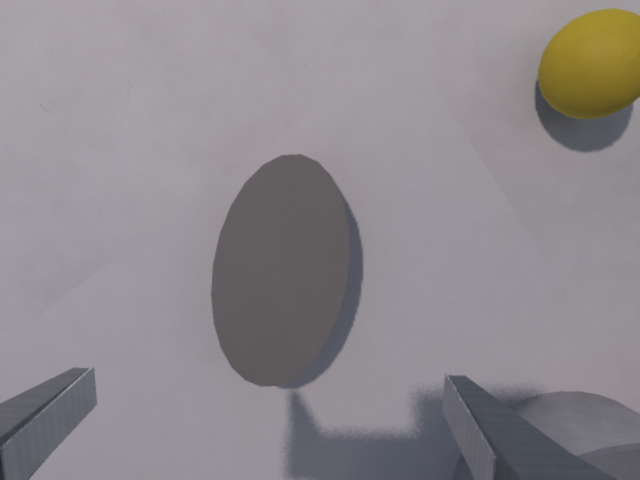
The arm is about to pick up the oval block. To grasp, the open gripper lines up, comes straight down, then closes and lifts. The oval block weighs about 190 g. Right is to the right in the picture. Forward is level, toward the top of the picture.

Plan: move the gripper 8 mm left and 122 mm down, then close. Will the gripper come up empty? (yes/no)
no

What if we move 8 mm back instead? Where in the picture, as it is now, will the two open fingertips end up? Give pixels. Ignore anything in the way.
(98, 414) and (441, 421)
